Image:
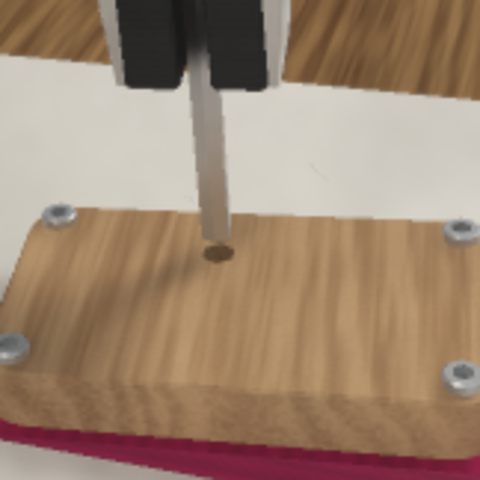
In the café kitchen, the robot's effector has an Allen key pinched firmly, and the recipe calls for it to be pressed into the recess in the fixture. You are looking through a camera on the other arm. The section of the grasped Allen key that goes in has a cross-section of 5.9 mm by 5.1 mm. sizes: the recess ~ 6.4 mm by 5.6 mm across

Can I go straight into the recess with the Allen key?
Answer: Yes. It's lined up and straight, so slide it straight in.
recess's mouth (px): (218, 253)
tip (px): (216, 235)
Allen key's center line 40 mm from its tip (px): (201, 41)
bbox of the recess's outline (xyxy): [202, 244, 234, 262]
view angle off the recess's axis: 56°
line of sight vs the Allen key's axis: 56°
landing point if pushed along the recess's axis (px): (218, 253)
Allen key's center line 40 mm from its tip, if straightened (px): (200, 41)
